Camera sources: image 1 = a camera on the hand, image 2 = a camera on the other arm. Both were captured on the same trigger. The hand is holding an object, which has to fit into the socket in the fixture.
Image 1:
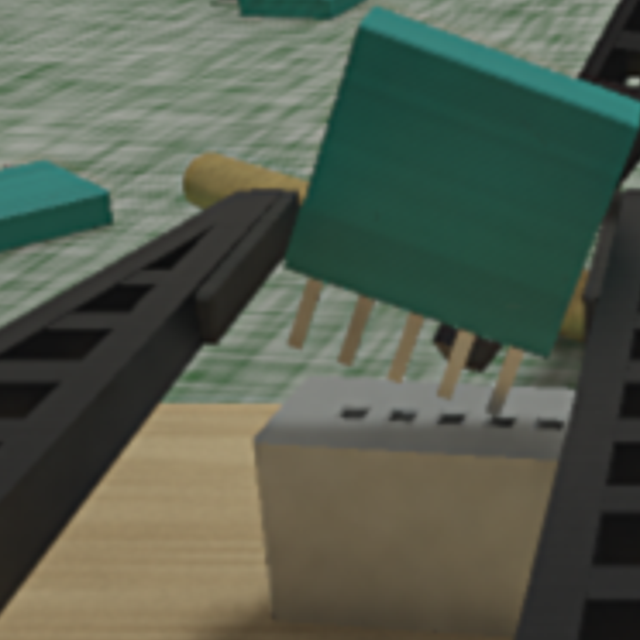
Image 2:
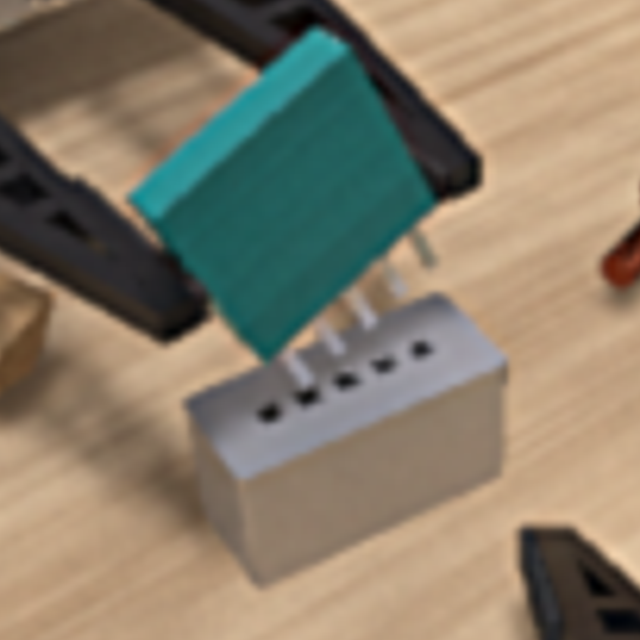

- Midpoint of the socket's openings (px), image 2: (346, 379)
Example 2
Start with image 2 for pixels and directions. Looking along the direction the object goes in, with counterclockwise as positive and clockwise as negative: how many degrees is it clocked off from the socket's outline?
6.9°
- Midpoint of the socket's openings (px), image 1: (451, 417)
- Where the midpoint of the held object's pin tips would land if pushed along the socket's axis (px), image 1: (399, 424)
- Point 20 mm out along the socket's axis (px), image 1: (439, 231)
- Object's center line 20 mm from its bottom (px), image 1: (455, 206)
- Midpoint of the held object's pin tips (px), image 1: (395, 377)
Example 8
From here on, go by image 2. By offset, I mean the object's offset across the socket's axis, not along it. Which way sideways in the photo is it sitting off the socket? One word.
right
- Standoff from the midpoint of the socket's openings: 5.2 mm
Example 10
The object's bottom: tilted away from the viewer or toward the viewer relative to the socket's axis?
Away
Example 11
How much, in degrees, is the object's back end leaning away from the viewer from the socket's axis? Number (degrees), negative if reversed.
-8.7
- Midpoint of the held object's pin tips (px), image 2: (368, 321)
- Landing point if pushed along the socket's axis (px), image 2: (370, 353)
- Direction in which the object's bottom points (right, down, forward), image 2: [0.37, 0.48, 0.80]
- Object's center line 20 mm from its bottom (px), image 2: (298, 214)
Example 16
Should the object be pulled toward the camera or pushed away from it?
pulled
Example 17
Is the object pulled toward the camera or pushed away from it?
pushed
